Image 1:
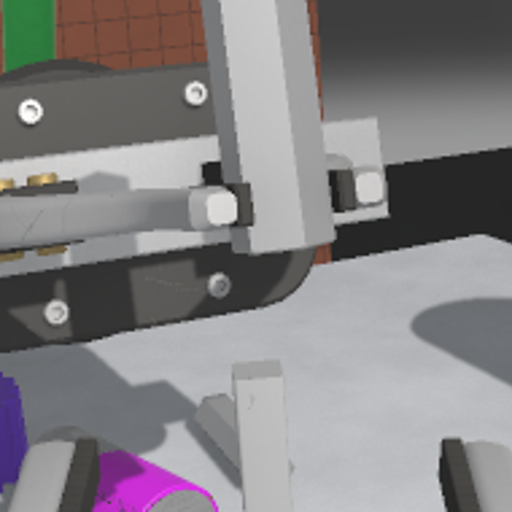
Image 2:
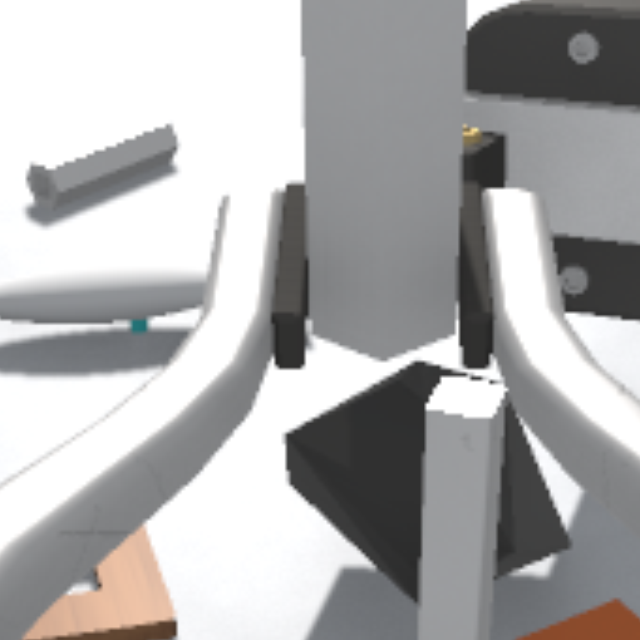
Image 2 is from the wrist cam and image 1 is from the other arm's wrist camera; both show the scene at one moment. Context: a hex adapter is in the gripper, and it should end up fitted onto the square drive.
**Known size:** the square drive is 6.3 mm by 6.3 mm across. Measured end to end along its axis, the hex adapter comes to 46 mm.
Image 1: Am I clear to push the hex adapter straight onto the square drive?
No. Tilt the hex adapter's back end 3° right and 10° toward the camera, pivoting on its leading end. Turn it 19° clockwise, as seen from its back end. Move the hex adapter 4.6 mm left and 10.1 mm toward the camera. Then slide it straight on.
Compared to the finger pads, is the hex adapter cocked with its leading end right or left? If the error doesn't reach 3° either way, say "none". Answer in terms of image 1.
none
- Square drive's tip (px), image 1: (256, 369)
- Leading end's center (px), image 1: (283, 247)
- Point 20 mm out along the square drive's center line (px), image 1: (245, 217)
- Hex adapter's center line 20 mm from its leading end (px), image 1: (265, 98)
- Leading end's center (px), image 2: (382, 312)
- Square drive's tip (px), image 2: (466, 396)
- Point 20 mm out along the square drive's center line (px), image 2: (475, 207)
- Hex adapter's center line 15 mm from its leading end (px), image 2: (383, 166)
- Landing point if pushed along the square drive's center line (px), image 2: (380, 439)
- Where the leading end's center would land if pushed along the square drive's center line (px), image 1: (289, 341)
